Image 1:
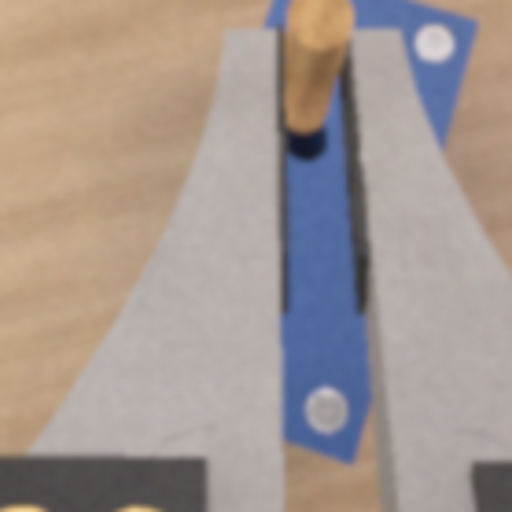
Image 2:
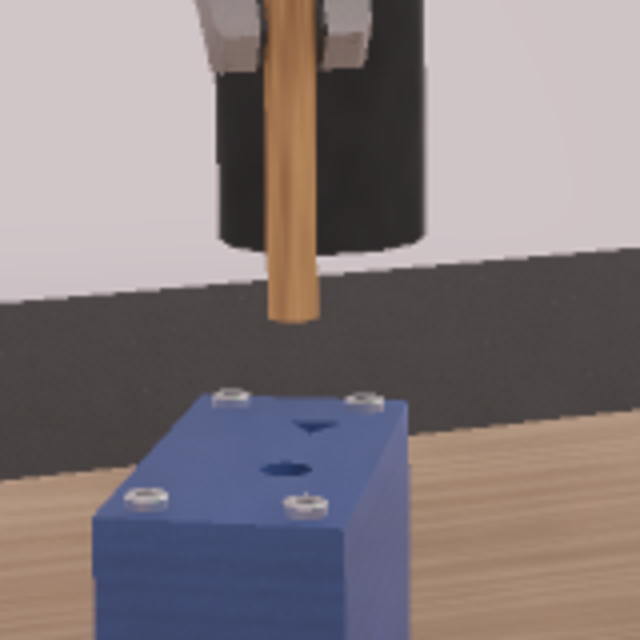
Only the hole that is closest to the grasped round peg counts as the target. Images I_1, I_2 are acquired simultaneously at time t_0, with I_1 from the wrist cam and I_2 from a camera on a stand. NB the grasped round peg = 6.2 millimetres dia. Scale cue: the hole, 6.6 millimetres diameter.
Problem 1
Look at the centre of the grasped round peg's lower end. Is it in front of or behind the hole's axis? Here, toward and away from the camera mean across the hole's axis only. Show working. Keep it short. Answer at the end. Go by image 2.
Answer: Tip at (292, 316), hole at (285, 469)
Gap along the axis ≈ 20.1 mm
Pushed straight in, it lands at (294, 472)
Its miss has a component of 3.0 px toward the viewer
Scale that way ≈ 2.09 px/mm
Offset = 3.0 / 2.09 = 1.4 mm
Answer: In front
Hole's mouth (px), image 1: (306, 139)
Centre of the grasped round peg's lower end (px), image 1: (304, 107)
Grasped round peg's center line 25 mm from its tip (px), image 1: (309, 77)
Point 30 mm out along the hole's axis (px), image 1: (313, 109)
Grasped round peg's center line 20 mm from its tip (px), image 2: (290, 158)
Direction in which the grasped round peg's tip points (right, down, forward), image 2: [0.03, 0.98, 0.17]
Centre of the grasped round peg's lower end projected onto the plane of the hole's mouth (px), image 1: (299, 128)
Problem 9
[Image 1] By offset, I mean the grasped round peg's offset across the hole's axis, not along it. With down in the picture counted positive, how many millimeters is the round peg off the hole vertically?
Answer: -1.6 mm
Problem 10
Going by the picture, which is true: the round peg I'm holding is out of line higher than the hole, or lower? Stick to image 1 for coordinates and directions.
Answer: higher
